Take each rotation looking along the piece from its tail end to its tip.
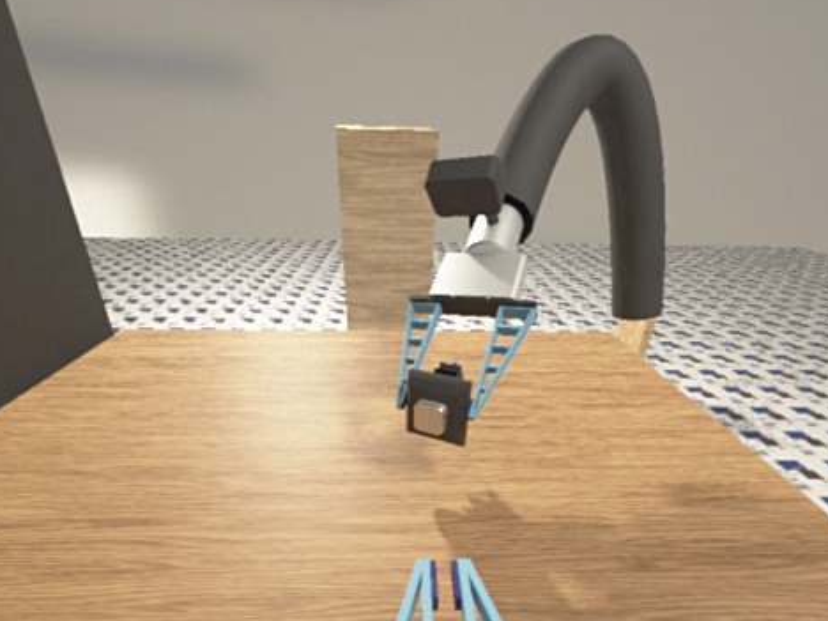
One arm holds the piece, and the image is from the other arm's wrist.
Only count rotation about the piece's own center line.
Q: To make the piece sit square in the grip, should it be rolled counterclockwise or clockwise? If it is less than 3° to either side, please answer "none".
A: clockwise
